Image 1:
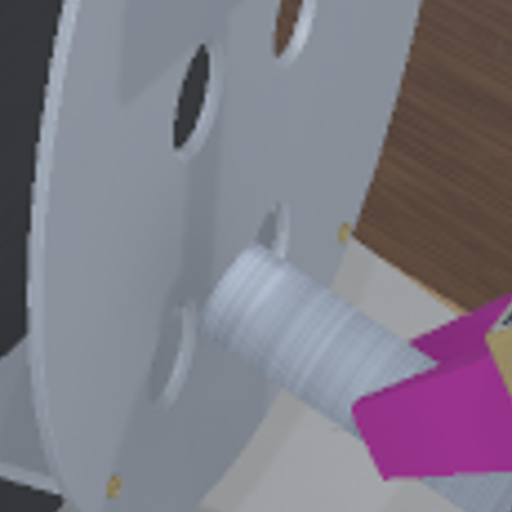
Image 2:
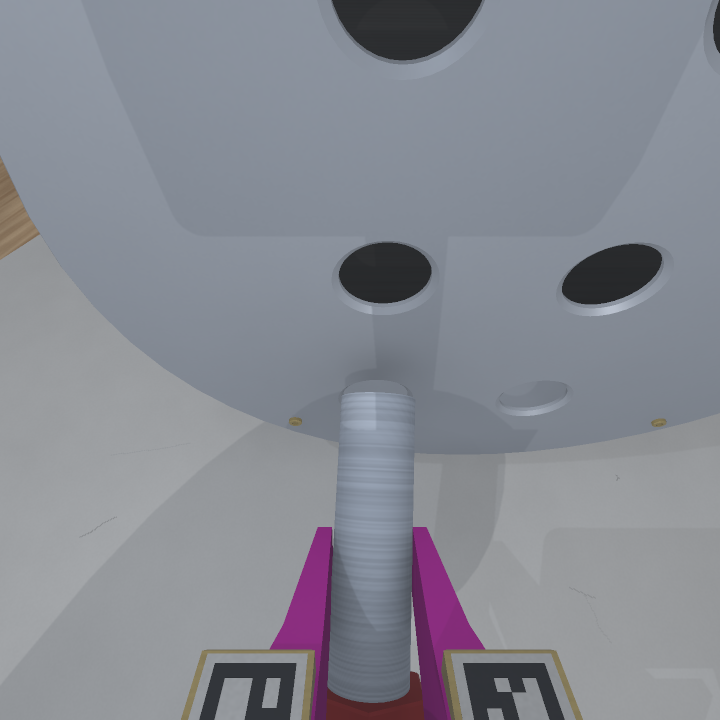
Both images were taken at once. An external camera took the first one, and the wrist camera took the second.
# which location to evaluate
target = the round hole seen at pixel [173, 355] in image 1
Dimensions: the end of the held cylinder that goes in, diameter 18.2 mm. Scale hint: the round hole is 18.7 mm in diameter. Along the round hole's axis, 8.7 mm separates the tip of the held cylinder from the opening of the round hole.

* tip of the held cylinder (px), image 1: [227, 285]
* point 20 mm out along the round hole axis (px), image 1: [279, 385]
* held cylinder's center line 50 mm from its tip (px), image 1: [468, 449]
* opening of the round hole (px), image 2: [375, 398]
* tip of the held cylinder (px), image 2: [378, 398]
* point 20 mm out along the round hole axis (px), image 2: [377, 465]
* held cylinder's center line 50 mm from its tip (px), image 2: [370, 620]
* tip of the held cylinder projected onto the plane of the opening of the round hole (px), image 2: [377, 368]
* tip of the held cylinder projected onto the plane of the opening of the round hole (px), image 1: [181, 273]
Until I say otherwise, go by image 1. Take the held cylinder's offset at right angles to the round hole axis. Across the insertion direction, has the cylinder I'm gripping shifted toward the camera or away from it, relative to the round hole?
It has shifted toward the camera.
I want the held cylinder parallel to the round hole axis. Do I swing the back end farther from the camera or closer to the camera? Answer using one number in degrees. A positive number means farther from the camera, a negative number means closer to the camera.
-7.8
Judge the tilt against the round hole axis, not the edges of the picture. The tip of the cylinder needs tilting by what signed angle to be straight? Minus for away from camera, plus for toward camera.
-7.8°
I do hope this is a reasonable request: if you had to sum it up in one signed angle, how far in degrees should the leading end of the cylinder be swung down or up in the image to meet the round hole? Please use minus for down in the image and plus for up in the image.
-18.5°
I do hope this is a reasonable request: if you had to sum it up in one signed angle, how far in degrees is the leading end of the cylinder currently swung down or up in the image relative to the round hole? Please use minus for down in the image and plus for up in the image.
+18.5°
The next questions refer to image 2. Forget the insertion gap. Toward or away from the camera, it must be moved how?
Away from the camera
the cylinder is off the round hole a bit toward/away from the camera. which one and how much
toward, 16.4 mm
